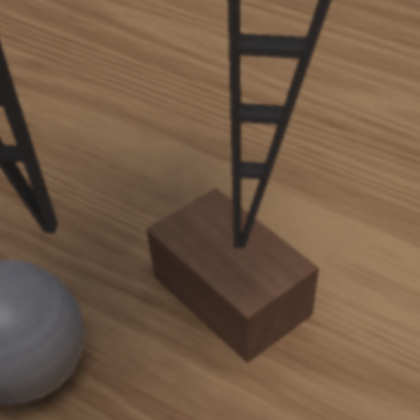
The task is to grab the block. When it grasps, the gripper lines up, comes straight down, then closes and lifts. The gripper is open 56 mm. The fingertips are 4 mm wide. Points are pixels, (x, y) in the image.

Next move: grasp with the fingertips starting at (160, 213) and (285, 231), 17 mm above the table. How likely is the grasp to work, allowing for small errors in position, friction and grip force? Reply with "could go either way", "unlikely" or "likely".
unlikely
